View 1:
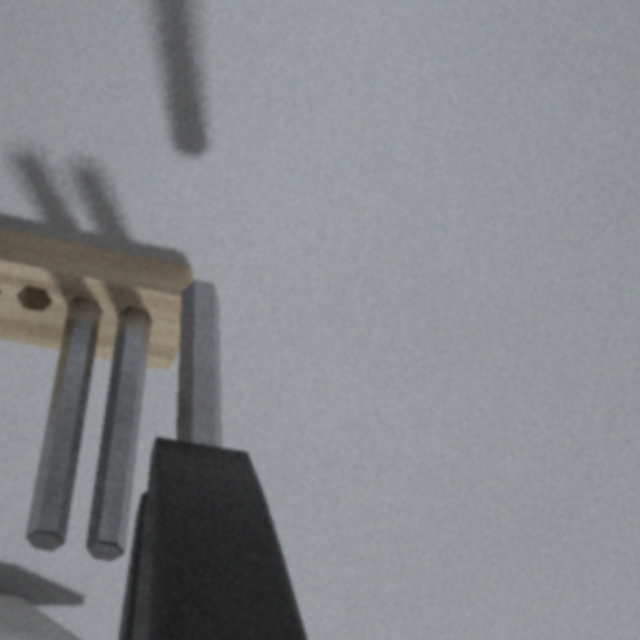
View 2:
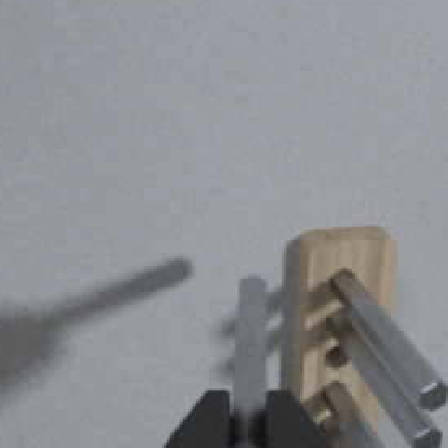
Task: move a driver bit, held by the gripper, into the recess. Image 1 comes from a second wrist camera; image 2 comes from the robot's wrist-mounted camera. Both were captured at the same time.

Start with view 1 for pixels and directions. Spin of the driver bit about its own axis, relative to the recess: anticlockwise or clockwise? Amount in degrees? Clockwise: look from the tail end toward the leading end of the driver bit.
0.5° clockwise
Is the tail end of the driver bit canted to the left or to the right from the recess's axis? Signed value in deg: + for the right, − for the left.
0.3
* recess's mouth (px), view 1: [34, 298]
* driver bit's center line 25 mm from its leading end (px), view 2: [251, 335]
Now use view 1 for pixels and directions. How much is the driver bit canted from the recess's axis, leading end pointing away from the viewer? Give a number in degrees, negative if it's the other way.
14.4
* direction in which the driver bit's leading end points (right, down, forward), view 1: [0.01, -0.58, 0.81]
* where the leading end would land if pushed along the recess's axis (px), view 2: [235, 258]
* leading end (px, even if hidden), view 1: [200, 294]
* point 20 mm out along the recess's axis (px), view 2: [359, 392]
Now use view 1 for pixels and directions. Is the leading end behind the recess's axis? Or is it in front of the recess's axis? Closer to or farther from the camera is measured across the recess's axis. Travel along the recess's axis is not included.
in front
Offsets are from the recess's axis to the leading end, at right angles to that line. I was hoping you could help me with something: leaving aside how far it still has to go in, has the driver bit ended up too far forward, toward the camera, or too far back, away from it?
forward
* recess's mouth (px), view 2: [336, 357]
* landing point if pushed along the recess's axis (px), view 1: [205, 230]
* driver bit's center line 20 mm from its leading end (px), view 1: [199, 349]
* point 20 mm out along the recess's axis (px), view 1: [20, 363]
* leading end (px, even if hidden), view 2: [252, 287]
